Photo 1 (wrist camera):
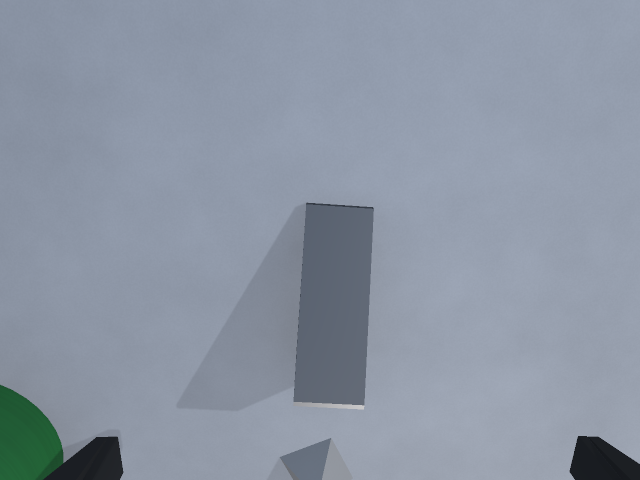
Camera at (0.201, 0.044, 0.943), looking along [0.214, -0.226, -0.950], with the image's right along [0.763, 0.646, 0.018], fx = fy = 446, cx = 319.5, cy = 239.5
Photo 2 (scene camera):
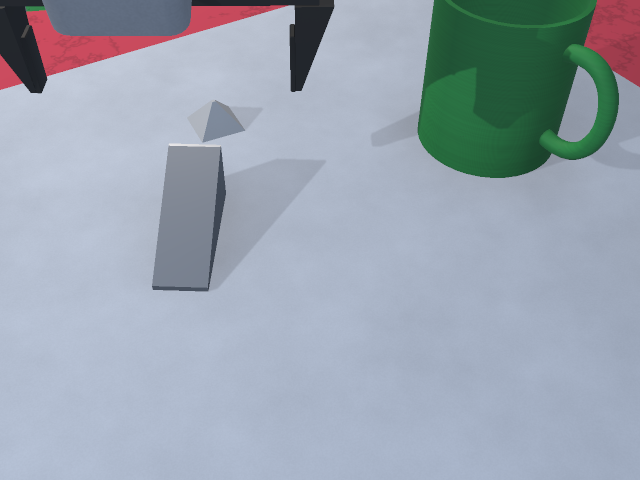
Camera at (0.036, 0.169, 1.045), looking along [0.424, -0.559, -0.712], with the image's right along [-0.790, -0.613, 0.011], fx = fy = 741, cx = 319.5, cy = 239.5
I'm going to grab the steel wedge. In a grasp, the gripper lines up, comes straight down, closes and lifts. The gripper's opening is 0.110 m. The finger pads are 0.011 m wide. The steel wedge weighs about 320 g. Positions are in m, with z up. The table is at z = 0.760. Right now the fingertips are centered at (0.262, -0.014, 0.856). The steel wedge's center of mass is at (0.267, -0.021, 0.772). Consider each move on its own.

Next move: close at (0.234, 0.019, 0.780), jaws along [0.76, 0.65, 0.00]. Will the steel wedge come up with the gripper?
No.

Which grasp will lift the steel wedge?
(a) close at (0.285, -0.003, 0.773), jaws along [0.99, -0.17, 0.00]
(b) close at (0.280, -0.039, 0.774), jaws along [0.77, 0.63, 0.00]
(b)

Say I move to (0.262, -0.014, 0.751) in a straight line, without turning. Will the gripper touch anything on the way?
Yes

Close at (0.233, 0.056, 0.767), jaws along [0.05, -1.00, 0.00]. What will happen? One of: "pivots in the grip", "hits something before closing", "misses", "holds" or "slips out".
hits something before closing

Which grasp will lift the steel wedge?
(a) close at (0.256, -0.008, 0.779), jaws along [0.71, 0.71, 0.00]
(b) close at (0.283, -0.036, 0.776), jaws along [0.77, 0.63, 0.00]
(b)

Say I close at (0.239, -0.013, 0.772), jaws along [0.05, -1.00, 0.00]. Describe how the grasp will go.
It slips out of the fingers as they lift.

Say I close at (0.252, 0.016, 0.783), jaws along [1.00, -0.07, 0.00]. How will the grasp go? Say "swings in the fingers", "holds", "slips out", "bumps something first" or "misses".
misses

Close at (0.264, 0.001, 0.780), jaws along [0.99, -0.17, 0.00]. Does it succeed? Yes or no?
No

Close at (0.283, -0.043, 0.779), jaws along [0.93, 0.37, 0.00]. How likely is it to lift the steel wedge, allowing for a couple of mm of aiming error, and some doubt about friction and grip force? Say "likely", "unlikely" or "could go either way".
could go either way
